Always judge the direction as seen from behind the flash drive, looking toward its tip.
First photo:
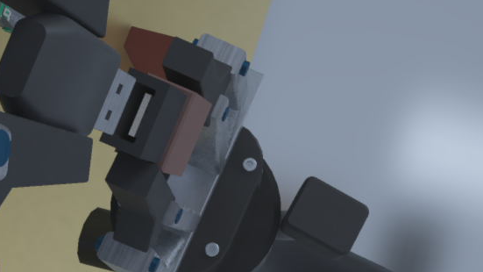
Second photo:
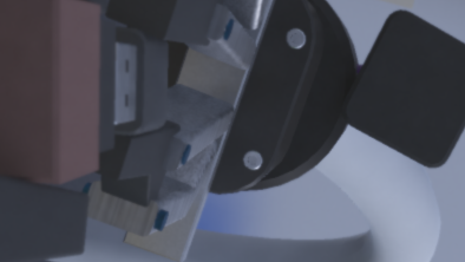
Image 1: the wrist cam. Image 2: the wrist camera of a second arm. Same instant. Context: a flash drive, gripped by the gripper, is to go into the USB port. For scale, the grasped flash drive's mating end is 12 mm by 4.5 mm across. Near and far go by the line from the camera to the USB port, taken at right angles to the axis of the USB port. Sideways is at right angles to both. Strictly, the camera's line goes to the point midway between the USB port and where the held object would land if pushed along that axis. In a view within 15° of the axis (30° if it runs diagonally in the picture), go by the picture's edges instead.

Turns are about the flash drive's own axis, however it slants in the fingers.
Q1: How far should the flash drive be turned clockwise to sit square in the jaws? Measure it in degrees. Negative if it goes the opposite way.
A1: -16.3
